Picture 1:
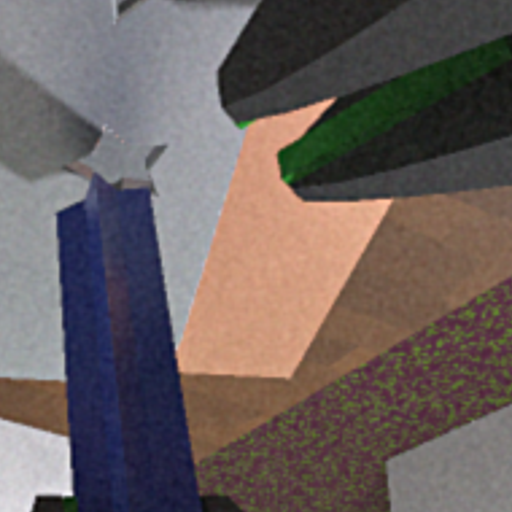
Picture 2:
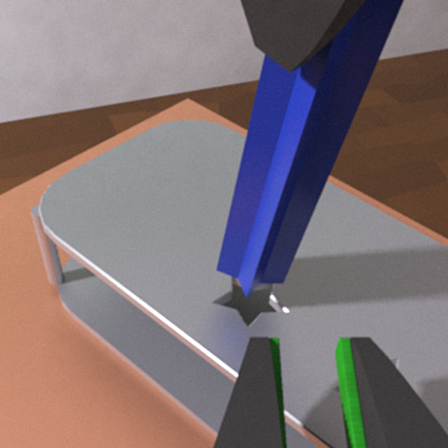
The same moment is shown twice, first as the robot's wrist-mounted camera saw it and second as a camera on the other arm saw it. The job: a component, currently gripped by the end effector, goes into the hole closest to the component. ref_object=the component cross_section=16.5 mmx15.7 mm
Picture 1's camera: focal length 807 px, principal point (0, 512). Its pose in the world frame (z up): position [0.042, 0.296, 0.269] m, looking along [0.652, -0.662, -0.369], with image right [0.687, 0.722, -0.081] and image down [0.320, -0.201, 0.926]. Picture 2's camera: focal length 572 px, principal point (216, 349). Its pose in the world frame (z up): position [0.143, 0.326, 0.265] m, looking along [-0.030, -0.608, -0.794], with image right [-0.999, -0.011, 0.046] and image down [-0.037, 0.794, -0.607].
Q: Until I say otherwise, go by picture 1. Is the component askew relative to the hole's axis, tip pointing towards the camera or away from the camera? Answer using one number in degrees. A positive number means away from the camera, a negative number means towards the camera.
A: 11

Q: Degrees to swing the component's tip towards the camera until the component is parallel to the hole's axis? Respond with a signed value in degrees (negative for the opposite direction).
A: 11

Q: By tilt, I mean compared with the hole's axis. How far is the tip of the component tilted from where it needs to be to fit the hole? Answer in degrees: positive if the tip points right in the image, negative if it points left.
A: -6°

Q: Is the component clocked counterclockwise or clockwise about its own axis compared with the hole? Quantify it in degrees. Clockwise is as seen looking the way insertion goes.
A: clockwise, 1°

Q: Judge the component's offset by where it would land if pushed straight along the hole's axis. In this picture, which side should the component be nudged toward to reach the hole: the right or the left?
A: It should be nudged toward the right.

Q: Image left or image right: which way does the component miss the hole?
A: Image left

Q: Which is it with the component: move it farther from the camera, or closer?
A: Move it closer to the camera, 2 mm.

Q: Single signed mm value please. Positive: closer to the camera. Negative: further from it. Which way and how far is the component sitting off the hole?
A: -2
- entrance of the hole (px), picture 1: (116, 169)
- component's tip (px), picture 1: (105, 212)
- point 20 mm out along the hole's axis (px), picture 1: (113, 261)
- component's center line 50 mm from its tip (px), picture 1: (129, 437)
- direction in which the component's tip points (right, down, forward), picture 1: [0.00, -0.84, 0.54]
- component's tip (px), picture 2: (251, 268)
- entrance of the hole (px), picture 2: (250, 297)
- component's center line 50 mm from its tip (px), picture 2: (305, 96)
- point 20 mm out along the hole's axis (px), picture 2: (259, 237)
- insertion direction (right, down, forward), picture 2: [-0.05, 0.61, 0.79]
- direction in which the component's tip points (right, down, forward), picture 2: [-0.13, 0.44, 0.89]
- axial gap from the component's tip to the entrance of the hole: 8 mm
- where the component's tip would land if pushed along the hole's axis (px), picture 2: (248, 289)
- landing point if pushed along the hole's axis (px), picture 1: (106, 178)
